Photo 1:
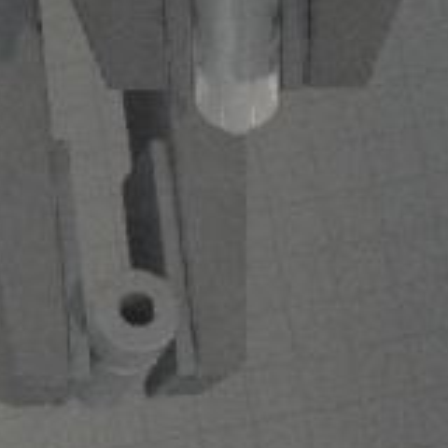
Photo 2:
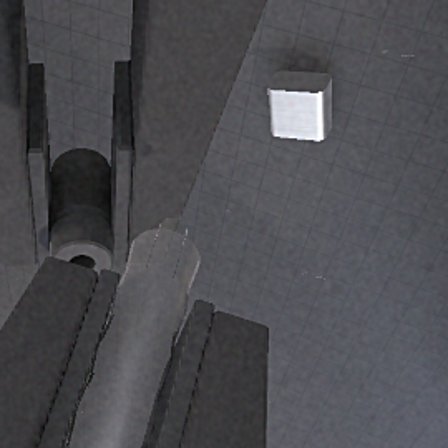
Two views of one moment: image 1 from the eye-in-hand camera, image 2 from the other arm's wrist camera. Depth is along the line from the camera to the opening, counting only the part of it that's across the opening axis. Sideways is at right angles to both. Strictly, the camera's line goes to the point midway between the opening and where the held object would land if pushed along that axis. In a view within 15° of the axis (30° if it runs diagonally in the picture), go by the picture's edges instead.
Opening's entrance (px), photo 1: (137, 308)
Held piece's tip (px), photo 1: (236, 120)
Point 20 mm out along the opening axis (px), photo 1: (178, 236)
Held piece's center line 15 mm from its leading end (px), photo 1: (236, 48)
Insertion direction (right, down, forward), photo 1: [-0.24, 0.39, 0.89]
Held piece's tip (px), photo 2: (173, 228)
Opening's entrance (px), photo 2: (81, 264)
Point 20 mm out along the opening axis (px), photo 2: (83, 363)
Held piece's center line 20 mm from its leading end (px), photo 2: (140, 335)
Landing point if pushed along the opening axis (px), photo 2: (168, 173)
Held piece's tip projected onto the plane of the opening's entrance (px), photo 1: (213, 163)

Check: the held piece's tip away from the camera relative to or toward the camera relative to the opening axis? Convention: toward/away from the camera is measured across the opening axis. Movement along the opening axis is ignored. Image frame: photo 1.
Away
